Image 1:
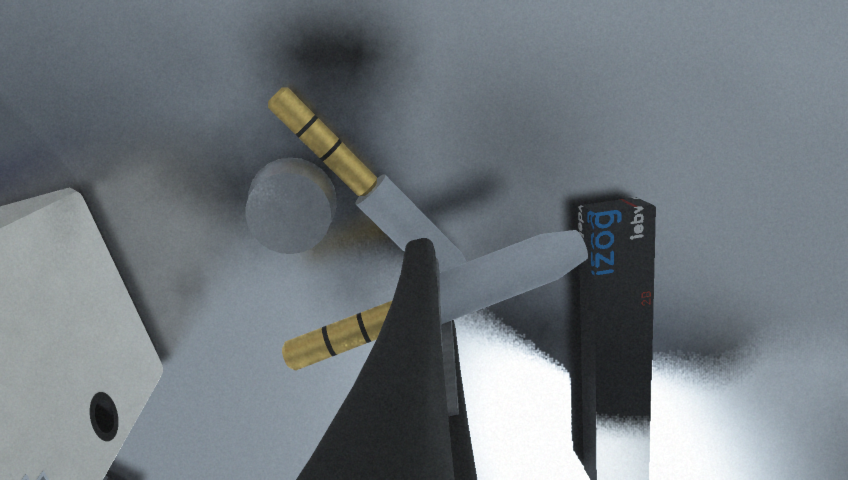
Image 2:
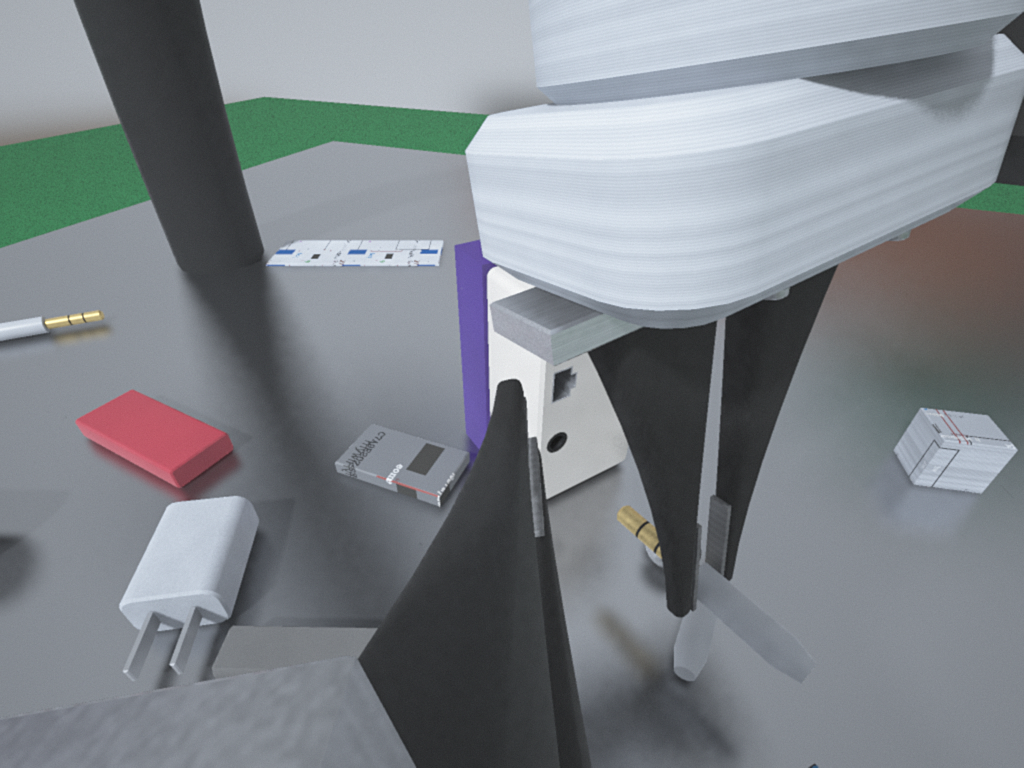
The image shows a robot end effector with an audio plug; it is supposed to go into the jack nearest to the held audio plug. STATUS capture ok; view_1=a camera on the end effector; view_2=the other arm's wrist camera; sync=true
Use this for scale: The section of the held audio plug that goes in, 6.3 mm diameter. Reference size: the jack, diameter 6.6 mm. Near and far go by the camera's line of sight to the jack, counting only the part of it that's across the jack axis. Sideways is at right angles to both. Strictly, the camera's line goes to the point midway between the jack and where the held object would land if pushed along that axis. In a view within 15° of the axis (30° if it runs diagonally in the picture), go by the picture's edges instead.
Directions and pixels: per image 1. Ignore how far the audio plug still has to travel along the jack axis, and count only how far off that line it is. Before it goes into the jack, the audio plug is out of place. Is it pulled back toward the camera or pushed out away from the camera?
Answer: Pushed out
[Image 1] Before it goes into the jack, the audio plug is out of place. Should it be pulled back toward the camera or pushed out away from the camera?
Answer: Pulled back
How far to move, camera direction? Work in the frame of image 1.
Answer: 2 mm toward the camera.
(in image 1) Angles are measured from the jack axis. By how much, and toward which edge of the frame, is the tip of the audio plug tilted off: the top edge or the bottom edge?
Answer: 4° toward the bottom edge
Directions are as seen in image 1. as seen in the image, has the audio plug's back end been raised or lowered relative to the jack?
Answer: it's been raised.
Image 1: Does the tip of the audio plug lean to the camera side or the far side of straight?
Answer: It leans to the far side, by 2°.
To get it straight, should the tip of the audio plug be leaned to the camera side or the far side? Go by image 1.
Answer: Lean it 2° to the camera side.
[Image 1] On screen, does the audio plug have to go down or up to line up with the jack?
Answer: Down
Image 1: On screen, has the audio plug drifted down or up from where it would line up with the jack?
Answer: Up
